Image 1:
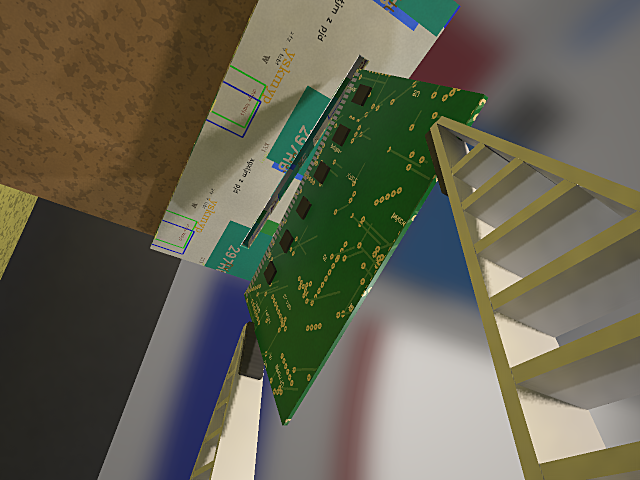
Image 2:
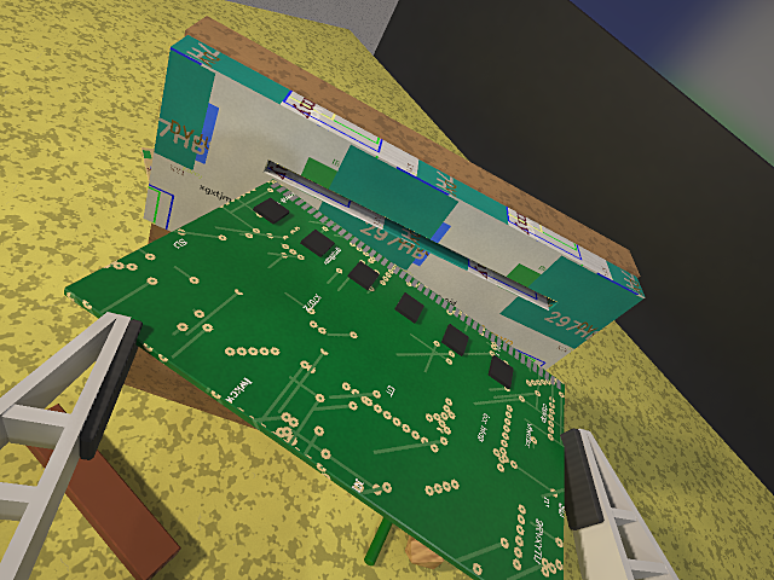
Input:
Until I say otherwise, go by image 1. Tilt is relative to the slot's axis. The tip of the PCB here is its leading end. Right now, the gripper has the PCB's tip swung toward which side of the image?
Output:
Left
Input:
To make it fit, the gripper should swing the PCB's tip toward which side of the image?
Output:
Right
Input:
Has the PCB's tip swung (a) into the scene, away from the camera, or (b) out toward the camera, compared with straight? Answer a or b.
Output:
a
